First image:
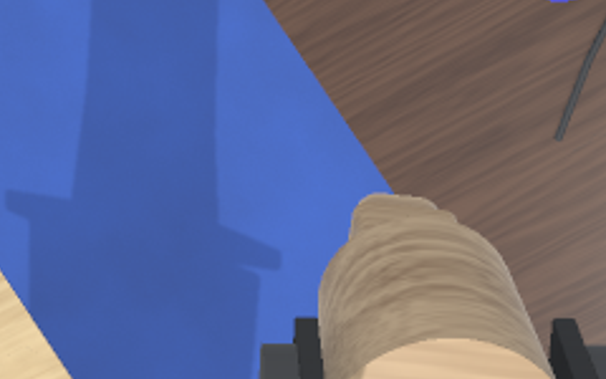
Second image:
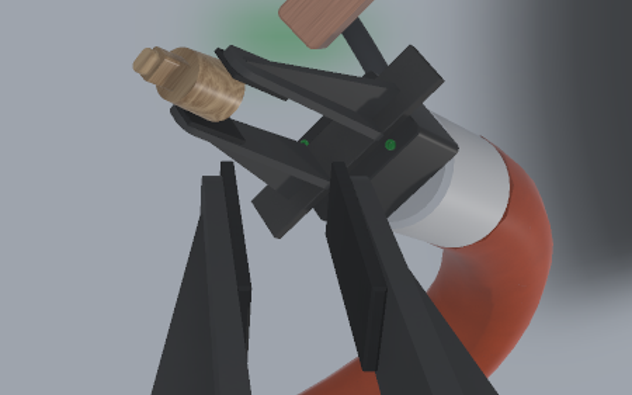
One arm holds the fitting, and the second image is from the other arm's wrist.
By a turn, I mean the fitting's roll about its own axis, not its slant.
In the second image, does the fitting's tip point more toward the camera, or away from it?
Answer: toward
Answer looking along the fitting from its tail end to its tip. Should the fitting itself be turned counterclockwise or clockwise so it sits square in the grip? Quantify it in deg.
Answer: 6° counterclockwise
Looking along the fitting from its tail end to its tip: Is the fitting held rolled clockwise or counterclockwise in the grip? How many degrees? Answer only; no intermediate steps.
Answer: 6° clockwise
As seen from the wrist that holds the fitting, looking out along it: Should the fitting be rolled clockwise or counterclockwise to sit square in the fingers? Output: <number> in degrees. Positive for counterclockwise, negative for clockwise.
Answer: 6
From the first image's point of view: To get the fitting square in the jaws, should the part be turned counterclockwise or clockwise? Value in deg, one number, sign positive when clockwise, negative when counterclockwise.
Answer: -6
